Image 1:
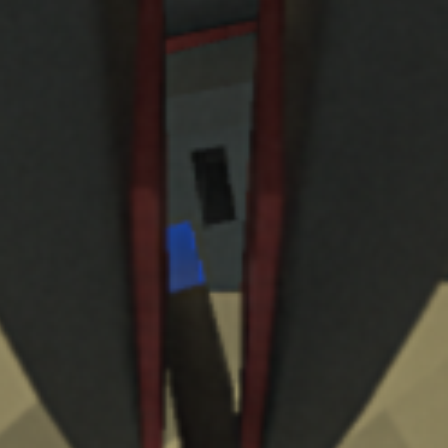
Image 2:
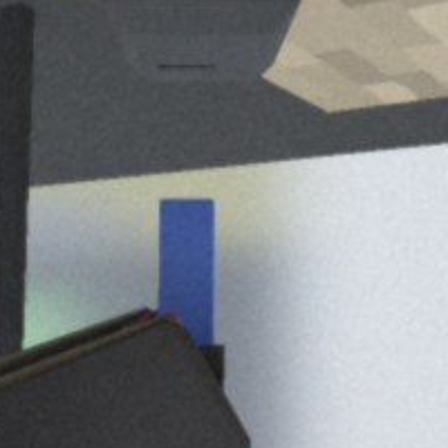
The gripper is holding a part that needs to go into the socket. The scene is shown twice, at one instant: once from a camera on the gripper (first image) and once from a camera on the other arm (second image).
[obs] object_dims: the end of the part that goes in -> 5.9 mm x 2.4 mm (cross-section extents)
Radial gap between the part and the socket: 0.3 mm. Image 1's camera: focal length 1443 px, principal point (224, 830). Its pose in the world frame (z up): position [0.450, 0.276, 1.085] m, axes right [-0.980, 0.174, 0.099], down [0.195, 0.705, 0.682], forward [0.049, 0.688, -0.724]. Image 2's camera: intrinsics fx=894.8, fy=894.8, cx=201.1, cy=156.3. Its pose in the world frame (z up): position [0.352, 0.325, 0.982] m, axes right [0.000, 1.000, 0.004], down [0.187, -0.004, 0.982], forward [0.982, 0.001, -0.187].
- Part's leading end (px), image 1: (184, 259)
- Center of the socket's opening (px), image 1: (213, 187)
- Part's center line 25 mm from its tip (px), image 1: (206, 402)
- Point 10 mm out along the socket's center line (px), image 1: (212, 233)
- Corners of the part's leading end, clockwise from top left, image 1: (160, 227), (189, 219), (207, 290), (180, 298)
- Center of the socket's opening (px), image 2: (187, 67)
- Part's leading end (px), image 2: (187, 199)
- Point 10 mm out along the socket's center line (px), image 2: (186, 158)
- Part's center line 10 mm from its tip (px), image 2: (186, 291)
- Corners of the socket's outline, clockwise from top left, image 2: (156, 64), (217, 64), (216, 69), (157, 69)
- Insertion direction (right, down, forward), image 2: [0.00, -1.00, 0.08]
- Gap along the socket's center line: 14.3 mm
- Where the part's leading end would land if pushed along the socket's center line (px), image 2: (187, 70)
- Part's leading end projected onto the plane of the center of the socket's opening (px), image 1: (189, 192)

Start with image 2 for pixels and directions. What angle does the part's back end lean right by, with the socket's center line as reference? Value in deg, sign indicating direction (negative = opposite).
0

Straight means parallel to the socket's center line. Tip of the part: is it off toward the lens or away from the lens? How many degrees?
Away from the lens, 5°

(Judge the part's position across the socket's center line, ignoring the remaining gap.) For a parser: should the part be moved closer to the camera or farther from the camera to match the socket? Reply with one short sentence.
It should be moved closer to the camera.

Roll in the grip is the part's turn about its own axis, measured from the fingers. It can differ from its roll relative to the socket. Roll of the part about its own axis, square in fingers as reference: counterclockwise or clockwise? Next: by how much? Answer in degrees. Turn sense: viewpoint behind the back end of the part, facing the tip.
Counterclockwise, 16 degrees

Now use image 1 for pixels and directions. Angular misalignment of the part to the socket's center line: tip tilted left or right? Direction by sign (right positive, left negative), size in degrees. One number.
-5

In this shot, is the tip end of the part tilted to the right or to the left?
It's tilted to the left.
